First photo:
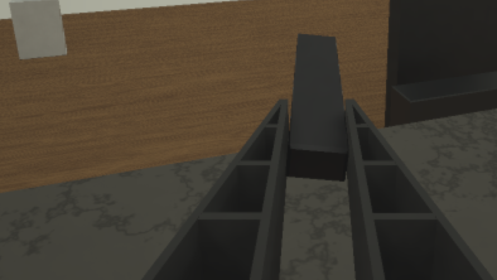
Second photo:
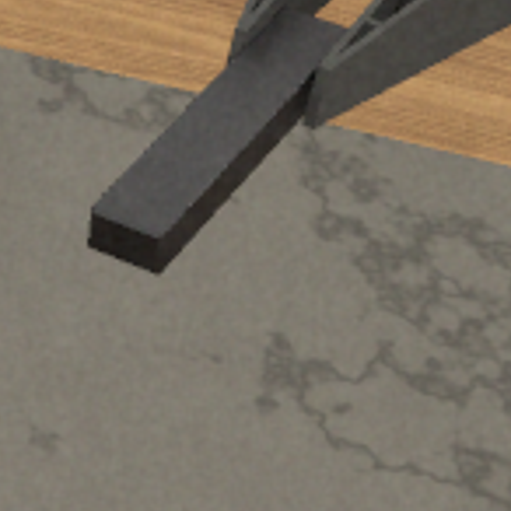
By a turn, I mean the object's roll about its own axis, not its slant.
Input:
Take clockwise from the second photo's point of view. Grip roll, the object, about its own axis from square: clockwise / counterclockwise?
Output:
Counterclockwise

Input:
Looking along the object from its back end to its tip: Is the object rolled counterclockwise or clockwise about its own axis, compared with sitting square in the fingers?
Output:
Clockwise
